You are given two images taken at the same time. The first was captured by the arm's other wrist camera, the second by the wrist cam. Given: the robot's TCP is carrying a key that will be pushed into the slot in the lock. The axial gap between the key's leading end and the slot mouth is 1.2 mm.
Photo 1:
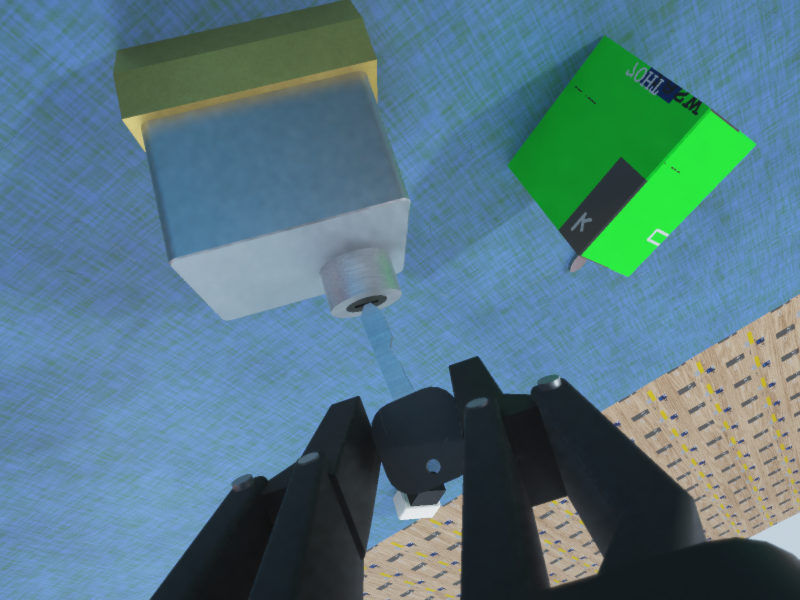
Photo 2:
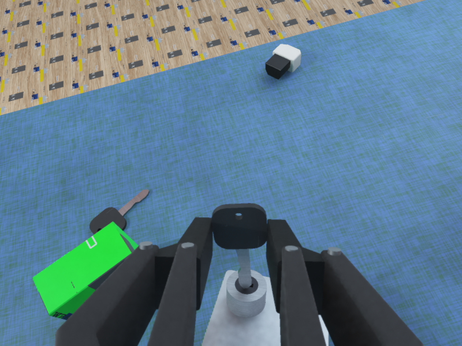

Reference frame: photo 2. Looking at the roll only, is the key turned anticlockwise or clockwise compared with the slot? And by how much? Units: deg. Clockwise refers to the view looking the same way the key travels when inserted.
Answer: 11.5° anticlockwise
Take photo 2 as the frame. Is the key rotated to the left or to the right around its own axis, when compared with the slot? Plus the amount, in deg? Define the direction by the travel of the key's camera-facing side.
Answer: 11.5° right
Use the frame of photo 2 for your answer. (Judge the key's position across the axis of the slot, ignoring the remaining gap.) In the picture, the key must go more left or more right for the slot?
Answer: More right
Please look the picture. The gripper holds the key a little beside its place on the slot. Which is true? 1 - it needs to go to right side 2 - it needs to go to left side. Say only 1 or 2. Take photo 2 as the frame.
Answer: 1
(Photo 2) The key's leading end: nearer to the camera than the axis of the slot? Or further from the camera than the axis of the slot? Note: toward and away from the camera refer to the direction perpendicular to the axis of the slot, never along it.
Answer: nearer
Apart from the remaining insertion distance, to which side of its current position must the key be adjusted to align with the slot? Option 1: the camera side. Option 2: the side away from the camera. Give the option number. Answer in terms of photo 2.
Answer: 2
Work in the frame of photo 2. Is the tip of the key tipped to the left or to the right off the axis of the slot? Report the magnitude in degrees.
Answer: 5.1° right
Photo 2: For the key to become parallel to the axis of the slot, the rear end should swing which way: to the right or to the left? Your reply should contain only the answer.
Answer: right
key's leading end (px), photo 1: (368, 304)
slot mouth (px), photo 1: (366, 303)
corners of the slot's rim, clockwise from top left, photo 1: (354, 305), (378, 299), (378, 301), (355, 308)
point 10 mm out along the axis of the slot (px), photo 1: (375, 334)
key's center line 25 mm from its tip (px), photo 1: (399, 380)
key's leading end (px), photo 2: (245, 286)
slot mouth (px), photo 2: (246, 284)
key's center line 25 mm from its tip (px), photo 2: (242, 254)
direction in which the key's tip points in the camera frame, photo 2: [0.08, 0.85, 0.53]
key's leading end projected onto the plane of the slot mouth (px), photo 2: (245, 288)
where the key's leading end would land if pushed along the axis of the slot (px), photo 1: (367, 301)
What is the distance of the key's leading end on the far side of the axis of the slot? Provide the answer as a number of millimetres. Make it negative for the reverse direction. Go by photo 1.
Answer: -3
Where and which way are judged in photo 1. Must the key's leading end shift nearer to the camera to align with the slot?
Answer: no
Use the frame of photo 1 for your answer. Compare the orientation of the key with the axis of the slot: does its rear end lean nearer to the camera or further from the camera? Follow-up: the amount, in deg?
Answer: 1.0° nearer
